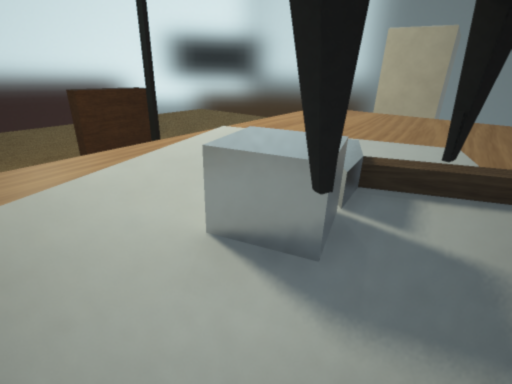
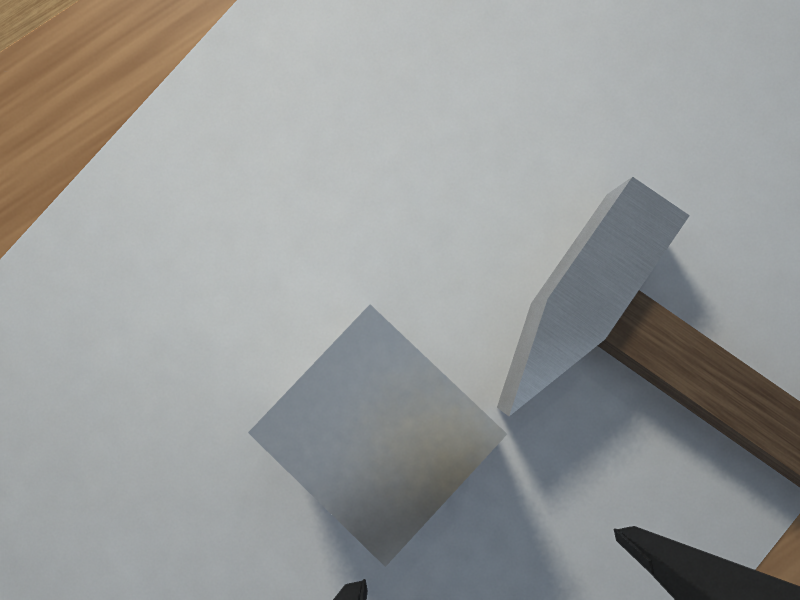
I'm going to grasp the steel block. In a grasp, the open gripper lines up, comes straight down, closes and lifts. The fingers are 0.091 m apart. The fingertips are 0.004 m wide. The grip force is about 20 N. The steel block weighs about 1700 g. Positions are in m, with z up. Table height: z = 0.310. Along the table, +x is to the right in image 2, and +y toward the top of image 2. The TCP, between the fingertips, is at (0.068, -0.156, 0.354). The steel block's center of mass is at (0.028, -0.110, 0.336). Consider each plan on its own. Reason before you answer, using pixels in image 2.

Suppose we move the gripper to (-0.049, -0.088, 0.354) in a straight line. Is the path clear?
Path of the gripper's tip: (490, 559) to (169, 369)
Height above the table: 0.044 m to 0.044 m
After 0.055 m, a finger hits the steel block at (485, 455).
Answer: No.

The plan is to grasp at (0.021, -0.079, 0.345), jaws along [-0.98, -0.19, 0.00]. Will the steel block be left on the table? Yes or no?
Open fingertips: (246, 367) and (478, 321)
Their height above the table: 0.035 m
Way in: clear.
The fingers overlap it by 0.017 m from their tips.
They meet a corner or a slope.
That's too steep for friction to hold.
Answer: Yes
